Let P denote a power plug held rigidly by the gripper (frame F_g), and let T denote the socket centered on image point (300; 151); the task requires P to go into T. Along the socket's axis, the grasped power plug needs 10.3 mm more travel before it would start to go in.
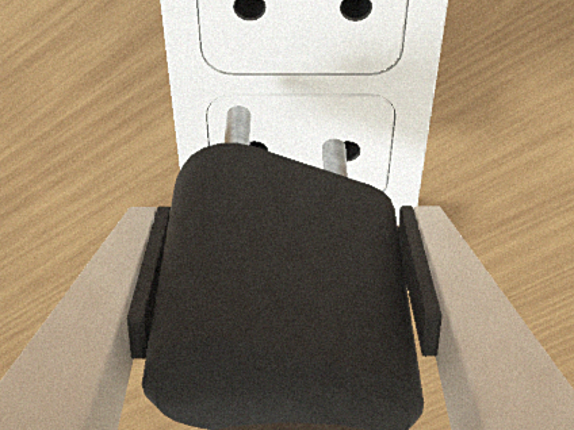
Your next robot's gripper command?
Turn the power plug 24° anticlockwise, as seen from its back end. Shift the power plug 2.6 mm to the right and 14.9 mm further from the camera. Then push it straight in.
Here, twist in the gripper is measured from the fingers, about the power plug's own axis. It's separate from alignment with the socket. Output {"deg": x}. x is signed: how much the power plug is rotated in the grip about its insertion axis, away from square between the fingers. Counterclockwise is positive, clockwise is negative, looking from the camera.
{"deg": -24}
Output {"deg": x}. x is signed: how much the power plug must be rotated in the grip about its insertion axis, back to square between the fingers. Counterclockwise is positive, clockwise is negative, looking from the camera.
{"deg": 24}
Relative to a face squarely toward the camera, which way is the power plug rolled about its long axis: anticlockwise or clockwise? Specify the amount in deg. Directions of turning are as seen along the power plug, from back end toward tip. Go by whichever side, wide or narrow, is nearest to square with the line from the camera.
clockwise, 24°
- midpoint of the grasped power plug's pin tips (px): (287, 129)
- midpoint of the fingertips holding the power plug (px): (286, 223)
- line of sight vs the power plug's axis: 41°
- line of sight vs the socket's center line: 42°
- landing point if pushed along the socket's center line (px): (287, 94)
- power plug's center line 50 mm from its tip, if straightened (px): (286, 379)
